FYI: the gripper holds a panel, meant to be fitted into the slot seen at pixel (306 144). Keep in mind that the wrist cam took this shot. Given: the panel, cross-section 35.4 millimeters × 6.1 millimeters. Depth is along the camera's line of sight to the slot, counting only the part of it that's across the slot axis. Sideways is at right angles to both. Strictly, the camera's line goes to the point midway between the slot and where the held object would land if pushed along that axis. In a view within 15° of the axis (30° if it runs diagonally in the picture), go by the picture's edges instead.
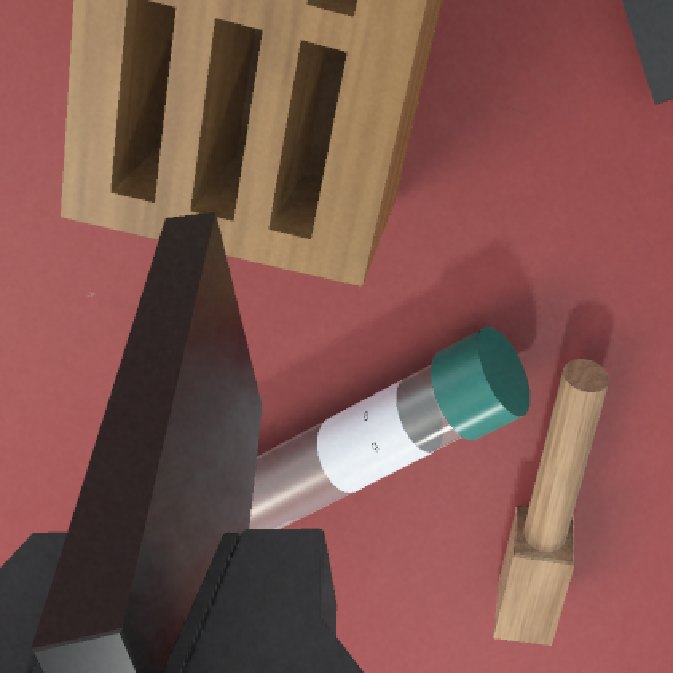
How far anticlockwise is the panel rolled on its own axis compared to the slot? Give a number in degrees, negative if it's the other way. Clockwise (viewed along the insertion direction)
17
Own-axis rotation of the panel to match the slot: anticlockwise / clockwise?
clockwise
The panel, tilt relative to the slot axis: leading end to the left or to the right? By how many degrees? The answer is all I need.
left, 14 degrees
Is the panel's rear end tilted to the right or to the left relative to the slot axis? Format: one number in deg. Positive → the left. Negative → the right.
-14
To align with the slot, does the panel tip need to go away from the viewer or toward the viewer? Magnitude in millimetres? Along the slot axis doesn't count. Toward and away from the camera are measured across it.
toward, 12 mm
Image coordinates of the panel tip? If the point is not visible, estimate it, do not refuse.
(217, 318)
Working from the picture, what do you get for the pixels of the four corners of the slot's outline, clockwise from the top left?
(300, 39), (347, 52), (311, 239), (268, 229)
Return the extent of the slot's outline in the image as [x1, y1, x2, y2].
[268, 39, 347, 239]
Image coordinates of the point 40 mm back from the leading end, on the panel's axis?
(167, 588)
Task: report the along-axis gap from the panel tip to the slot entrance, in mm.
32 mm
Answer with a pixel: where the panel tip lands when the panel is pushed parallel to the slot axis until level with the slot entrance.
(288, 204)
